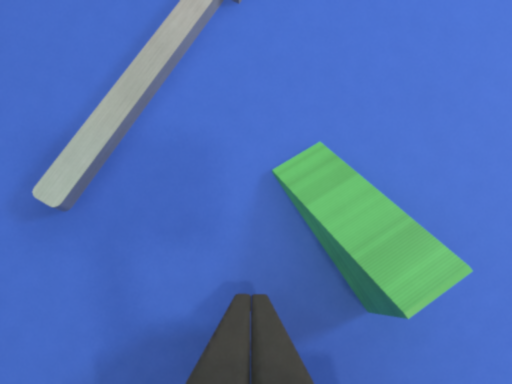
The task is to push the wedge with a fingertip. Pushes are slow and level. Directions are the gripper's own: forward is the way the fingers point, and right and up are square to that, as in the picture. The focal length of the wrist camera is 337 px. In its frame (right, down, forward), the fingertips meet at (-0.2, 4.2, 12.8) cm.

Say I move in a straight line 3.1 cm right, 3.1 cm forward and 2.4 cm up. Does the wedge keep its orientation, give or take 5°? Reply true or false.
false

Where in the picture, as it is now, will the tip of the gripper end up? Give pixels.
(326, 204)

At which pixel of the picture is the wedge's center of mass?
(365, 237)

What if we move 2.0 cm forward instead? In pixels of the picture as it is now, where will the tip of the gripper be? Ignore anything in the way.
(251, 262)

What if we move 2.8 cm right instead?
(325, 303)
